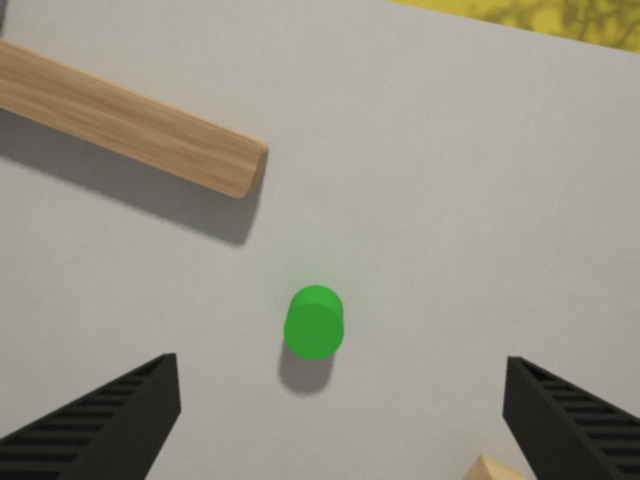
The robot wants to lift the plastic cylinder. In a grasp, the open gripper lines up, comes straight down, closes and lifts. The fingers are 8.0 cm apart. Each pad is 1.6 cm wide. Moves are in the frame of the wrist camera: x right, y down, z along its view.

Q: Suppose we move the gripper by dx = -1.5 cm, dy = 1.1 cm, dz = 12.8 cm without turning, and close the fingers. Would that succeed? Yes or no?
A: Yes

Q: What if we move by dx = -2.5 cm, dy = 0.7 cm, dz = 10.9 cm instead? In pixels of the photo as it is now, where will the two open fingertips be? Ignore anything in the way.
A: (198, 326) and (359, 327)

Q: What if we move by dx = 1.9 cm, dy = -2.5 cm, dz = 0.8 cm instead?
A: (260, 280) and (566, 280)
